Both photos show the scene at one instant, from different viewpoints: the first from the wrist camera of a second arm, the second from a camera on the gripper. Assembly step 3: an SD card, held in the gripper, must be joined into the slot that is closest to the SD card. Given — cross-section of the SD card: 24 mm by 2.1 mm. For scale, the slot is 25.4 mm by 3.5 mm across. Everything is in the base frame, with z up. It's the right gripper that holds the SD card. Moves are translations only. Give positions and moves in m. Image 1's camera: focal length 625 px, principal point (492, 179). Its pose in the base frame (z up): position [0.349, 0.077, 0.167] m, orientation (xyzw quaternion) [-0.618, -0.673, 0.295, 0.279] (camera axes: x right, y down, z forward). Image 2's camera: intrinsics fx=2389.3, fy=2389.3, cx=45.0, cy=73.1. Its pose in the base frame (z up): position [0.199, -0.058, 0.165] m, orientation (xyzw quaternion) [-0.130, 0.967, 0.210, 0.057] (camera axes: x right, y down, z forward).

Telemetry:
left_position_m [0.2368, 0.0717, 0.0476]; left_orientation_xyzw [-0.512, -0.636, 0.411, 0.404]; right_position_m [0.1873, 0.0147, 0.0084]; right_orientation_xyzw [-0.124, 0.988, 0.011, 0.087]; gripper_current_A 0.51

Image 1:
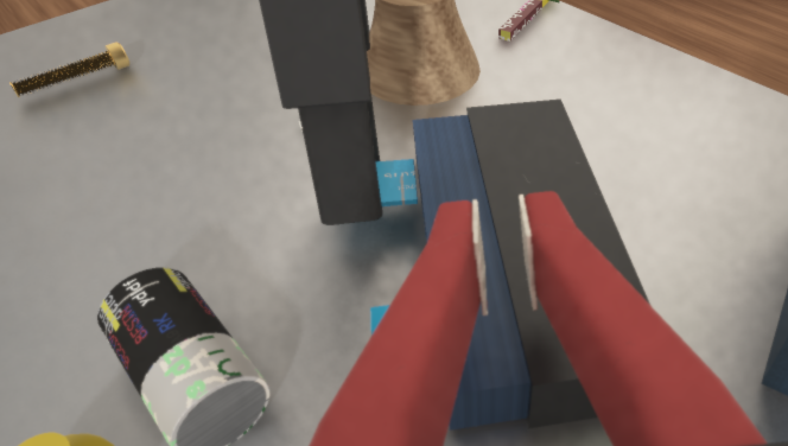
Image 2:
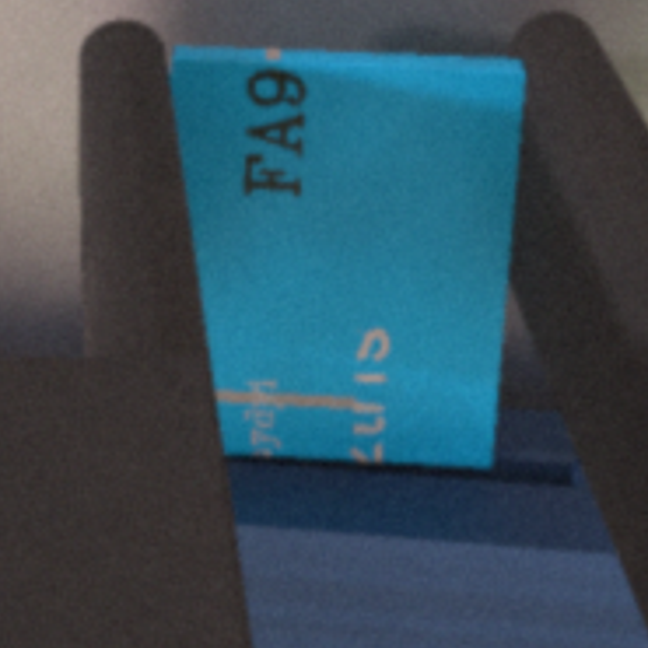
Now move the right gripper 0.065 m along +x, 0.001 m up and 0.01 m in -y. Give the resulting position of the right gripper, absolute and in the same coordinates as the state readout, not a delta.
[0.2523, 0.0047, 0.0094]

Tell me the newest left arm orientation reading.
[-0.512, -0.636, 0.411, 0.404]

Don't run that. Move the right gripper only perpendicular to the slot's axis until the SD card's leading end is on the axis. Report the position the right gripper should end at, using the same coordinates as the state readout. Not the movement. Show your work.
Now at [0.1873, 0.0147, 0.0084]
Move by [-0.0052, -0.0013, -0.0021]
x: 0.1873 - 0.0052 = 0.1821
y: 0.0147 - 0.0013 = 0.0134
z: 0.0084 - 0.0021 = 0.0063
Answer: [0.1821, 0.0134, 0.0063]
